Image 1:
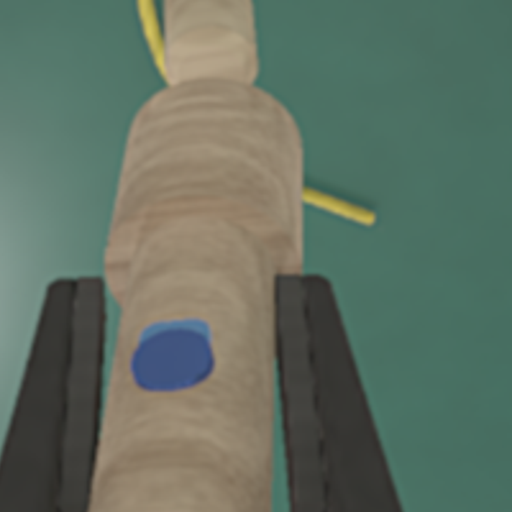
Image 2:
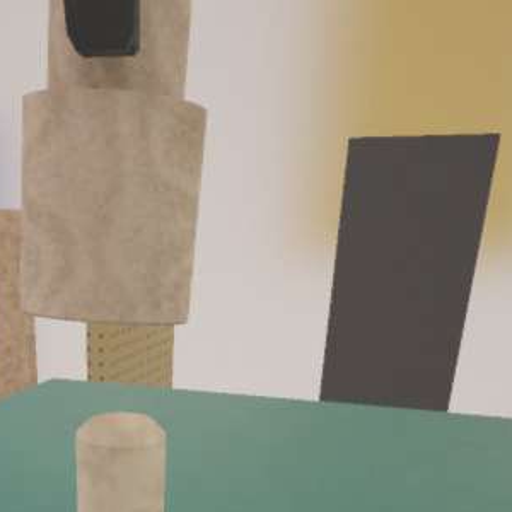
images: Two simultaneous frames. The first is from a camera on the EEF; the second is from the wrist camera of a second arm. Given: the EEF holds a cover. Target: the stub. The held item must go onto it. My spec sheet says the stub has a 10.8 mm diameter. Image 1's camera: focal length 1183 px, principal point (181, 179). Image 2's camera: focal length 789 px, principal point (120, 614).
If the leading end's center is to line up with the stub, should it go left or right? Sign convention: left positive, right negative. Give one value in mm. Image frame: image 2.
-1.8
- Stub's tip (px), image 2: (120, 420)
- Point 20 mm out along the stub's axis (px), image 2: (120, 235)

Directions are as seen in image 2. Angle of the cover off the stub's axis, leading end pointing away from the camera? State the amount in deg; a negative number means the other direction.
-4

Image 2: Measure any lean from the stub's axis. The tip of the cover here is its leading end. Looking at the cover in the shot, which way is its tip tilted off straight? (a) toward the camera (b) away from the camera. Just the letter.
a
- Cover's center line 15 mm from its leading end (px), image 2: (112, 164)
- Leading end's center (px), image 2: (104, 317)

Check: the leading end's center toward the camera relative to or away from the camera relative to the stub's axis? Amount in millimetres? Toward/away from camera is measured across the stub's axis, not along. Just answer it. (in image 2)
0.3 mm away

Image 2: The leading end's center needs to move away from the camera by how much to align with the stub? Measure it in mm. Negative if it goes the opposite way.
-0.3
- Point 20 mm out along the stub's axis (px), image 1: (216, 186)

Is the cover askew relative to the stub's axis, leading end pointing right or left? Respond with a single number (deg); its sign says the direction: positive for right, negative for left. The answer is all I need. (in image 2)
-4

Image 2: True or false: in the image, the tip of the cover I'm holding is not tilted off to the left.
False
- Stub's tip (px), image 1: (211, 74)
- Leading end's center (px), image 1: (214, 149)
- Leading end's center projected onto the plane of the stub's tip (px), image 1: (211, 87)
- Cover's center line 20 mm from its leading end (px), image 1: (203, 272)
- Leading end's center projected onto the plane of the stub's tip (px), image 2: (105, 420)

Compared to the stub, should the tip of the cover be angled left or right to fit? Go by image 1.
Left.

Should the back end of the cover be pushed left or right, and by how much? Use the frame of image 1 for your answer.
Right, 5°
